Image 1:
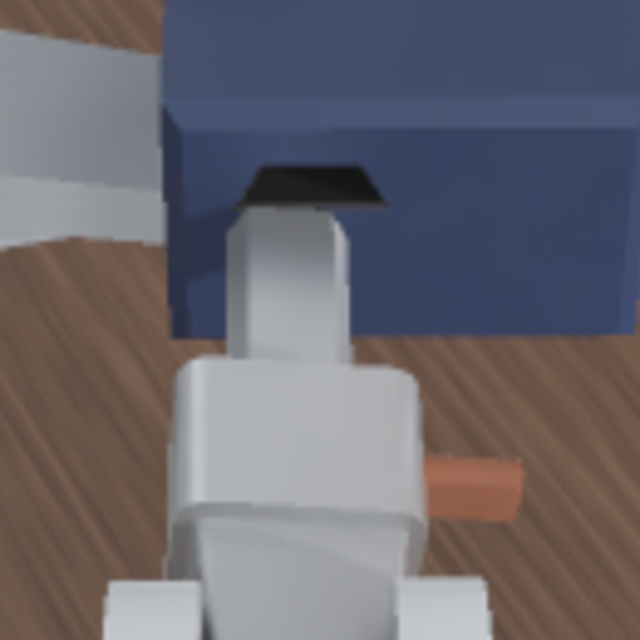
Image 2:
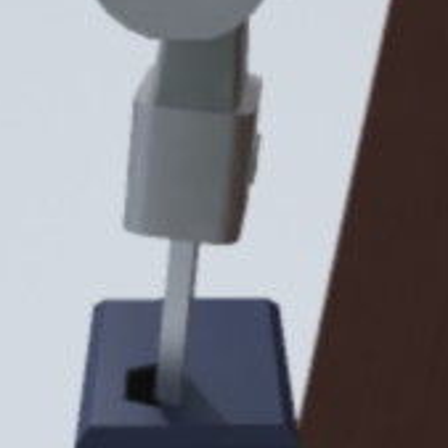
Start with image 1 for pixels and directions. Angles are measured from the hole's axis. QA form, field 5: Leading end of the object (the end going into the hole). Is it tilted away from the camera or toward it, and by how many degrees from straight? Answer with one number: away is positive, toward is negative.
-6°
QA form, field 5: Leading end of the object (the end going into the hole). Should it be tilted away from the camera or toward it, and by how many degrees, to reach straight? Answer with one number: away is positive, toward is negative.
6°
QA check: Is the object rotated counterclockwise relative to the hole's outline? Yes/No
No
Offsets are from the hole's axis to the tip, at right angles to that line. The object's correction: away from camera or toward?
Toward the camera.
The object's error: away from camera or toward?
Away from the camera.
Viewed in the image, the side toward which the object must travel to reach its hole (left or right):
Right
